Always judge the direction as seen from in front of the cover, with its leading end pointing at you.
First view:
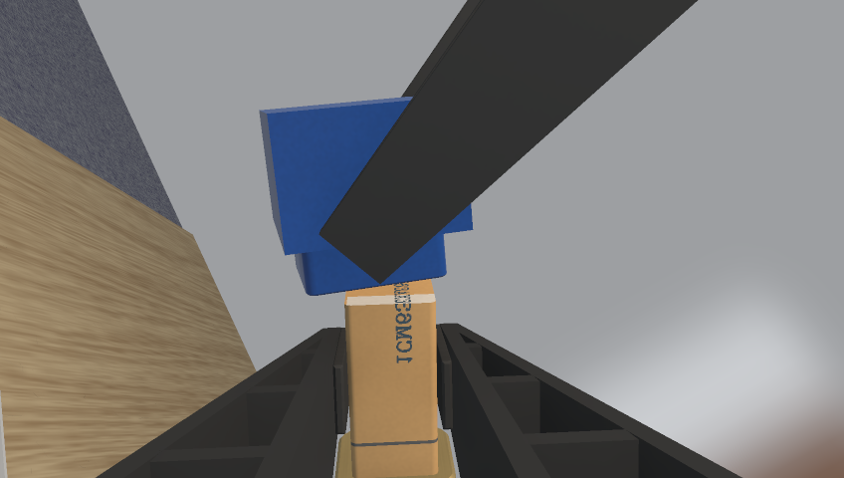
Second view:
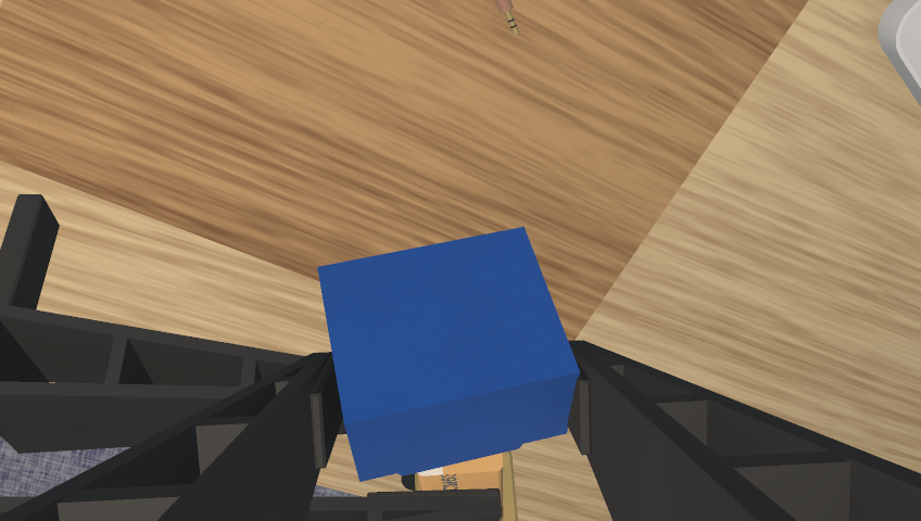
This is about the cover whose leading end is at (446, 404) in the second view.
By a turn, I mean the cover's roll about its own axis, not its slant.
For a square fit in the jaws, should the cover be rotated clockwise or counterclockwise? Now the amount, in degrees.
counterclockwise, 11°
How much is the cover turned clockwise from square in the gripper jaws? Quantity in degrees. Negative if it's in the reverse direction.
11
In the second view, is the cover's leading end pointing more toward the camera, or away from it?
away
